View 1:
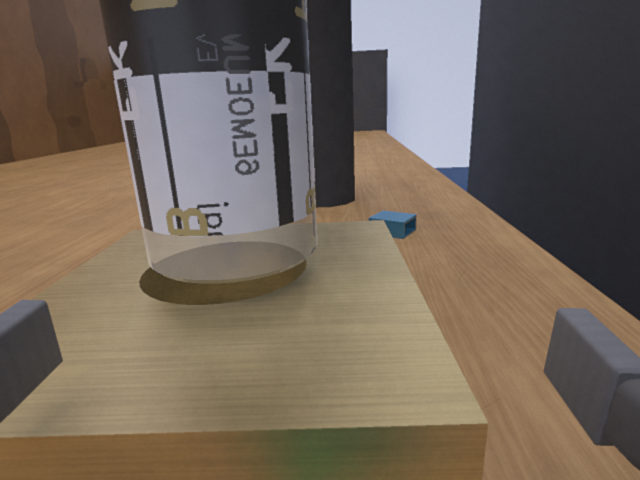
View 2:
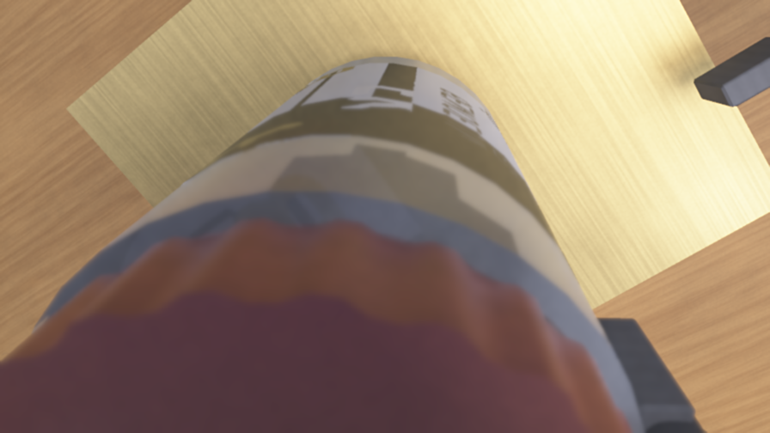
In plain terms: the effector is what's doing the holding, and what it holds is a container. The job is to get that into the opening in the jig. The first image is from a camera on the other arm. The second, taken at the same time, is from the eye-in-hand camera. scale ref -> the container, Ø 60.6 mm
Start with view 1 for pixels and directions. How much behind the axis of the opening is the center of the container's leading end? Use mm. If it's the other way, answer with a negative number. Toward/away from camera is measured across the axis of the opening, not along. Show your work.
View 1: leading end at [236, 251], opening at [226, 267]
View 2: leading end at [387, 177], opening at [389, 193]
Let g be the gap along the axis, d the offset away from view 1's camera, and s the offset to the right in view 1
s ≈ 4.4 mm
In view 1 it looks 5.2 mm out along the axis: 0.93 g + 0.36 d - 0.01 s = 5.2
In view 2 it looks -3.9 mm out along the axis: 0.32 g + 0.82 d - 0.47 s = -3.9
Solving: g = 7.7 mm, d = -5.2 mm
=> -5.2
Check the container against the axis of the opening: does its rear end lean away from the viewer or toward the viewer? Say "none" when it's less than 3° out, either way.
none
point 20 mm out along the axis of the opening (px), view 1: [219, 217]
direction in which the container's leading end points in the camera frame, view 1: [0.04, 0.95, 0.32]
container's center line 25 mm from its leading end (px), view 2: [380, 210]
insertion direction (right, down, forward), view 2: [0.07, -0.35, 0.93]
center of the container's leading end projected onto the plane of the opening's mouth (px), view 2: [388, 169]
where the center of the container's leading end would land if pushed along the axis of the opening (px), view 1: [238, 270]
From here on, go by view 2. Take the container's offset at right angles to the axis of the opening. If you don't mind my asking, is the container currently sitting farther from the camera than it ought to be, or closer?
closer
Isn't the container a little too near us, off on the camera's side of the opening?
Yes
